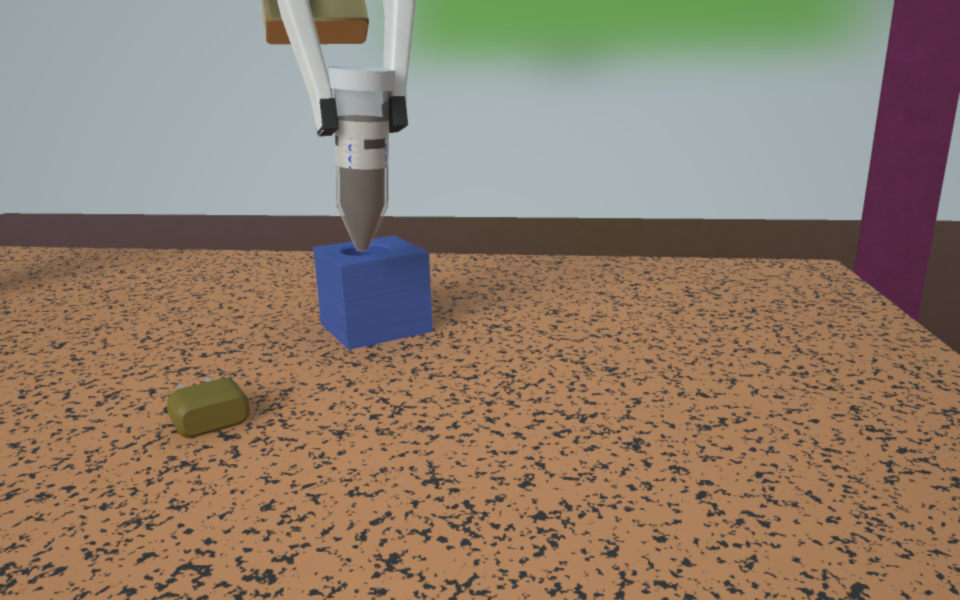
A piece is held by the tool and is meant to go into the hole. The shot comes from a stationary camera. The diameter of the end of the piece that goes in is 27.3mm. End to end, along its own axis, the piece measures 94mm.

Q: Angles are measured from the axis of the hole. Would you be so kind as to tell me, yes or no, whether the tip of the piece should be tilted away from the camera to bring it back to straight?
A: No

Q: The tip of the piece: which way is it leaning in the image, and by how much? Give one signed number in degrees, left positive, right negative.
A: 4°

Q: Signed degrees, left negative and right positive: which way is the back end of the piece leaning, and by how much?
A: +4°

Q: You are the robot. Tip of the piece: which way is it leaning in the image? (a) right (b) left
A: b

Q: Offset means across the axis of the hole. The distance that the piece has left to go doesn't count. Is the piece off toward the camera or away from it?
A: toward

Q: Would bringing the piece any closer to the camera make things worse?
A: Yes

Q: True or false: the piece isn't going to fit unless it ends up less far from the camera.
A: False

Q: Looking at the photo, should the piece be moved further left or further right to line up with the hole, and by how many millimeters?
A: Further right, 2 mm

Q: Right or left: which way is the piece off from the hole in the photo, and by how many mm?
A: Left, 2 mm

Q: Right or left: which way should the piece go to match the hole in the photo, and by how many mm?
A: Right, 2 mm
